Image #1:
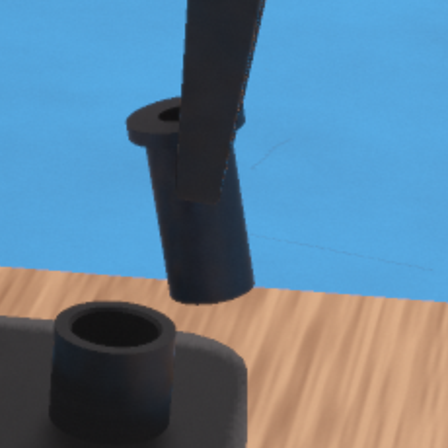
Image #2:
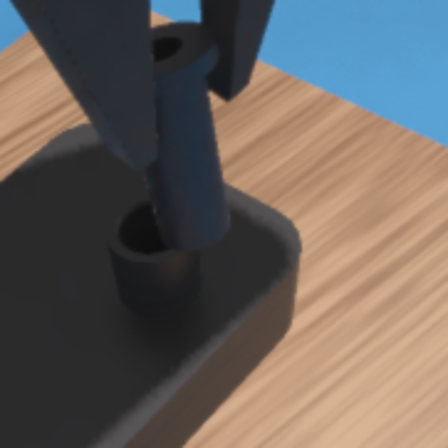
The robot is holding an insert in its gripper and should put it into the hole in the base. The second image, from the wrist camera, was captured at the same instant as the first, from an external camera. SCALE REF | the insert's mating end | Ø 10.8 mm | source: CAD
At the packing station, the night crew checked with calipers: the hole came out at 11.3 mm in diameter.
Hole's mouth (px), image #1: (115, 326)
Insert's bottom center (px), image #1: (212, 288)
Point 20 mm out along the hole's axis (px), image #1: (125, 183)
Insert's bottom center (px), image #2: (195, 228)
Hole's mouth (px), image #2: (151, 226)
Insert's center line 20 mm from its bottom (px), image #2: (164, 82)
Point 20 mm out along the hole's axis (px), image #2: (133, 109)
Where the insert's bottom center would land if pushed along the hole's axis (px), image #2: (198, 266)
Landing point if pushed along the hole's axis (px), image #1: (207, 340)

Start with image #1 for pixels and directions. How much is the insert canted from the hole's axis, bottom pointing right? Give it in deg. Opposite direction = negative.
13

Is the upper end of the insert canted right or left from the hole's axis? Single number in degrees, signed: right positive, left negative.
-13

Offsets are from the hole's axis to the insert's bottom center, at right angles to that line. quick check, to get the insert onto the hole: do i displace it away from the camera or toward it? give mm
away from the camera, 2.0 mm

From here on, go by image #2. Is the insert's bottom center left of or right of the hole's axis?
Right
